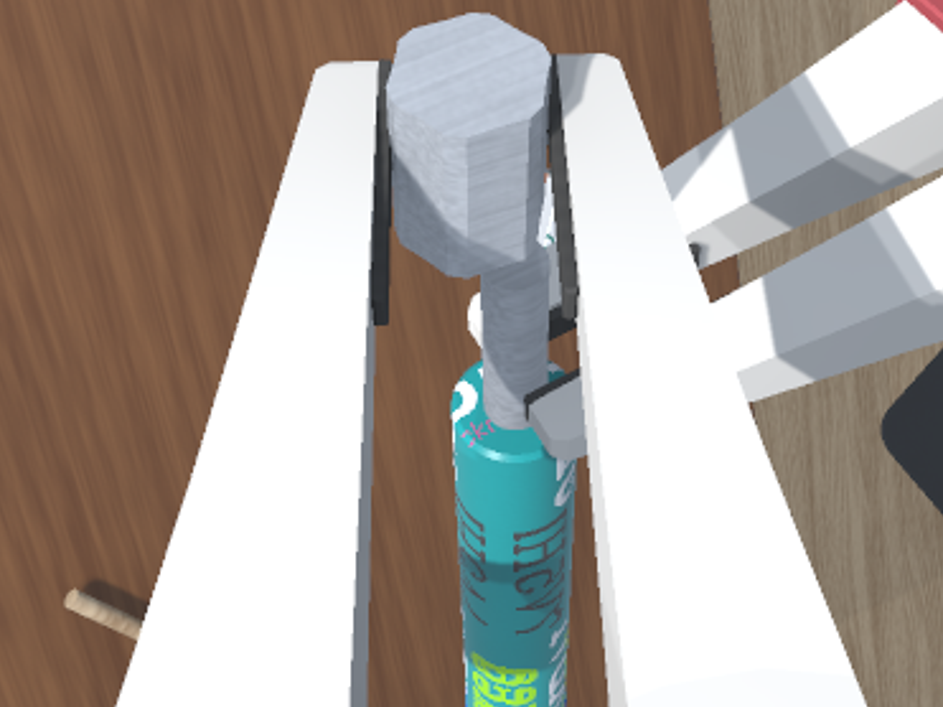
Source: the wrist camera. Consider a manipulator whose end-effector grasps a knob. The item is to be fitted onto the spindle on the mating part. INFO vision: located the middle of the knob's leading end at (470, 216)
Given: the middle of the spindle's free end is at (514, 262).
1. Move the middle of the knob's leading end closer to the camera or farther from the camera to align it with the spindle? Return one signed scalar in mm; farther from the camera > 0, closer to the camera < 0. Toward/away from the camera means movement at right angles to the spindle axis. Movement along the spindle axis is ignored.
-0.2
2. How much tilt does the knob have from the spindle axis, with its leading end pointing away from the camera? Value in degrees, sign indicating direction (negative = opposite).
+3
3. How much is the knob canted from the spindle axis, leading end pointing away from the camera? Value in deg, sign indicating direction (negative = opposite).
+3
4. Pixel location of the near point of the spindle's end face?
(515, 290)
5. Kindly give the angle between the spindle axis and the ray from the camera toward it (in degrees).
38 deg
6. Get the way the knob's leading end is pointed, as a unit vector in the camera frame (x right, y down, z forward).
[-0.01, 0.73, 0.69]
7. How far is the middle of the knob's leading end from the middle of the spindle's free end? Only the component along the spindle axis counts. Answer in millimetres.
7.1 mm
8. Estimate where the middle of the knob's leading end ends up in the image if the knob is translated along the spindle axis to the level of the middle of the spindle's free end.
(471, 261)
